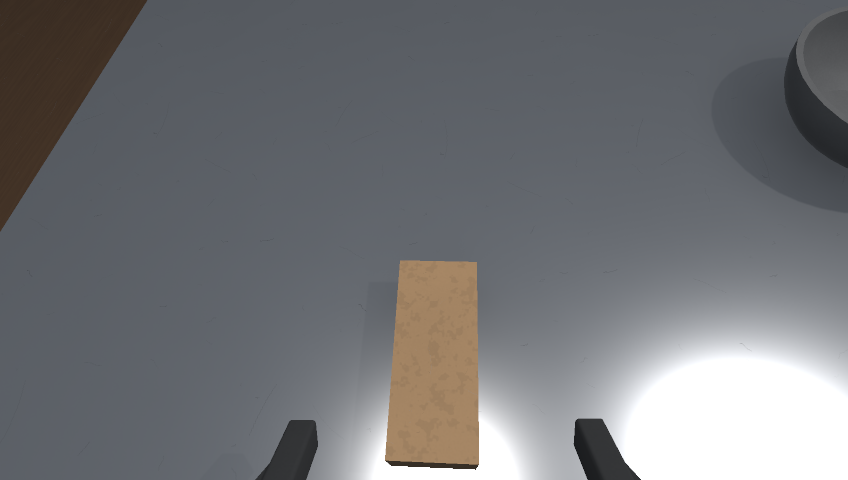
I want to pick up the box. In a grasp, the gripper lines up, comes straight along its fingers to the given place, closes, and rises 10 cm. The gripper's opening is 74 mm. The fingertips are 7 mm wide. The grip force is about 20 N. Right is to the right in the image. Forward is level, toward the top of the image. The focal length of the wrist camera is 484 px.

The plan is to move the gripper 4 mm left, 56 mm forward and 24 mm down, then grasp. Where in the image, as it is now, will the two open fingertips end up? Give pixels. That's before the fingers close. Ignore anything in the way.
[336, 289] and [527, 286]

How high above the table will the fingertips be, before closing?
20 mm

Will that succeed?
Yes.

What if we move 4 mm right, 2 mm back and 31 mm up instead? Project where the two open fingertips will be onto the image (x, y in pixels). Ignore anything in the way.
[305, 422] and [625, 420]

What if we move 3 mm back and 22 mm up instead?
[295, 435] and [596, 434]

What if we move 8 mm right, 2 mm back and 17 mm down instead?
[354, 447] and [587, 446]
